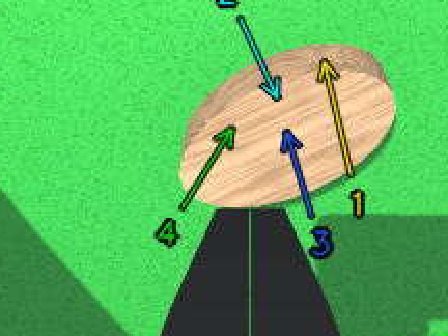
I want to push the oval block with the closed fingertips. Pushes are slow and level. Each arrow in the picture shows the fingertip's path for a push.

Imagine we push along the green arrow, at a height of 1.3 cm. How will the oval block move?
It slides, and turns clockwise by about 20° (seen from above).
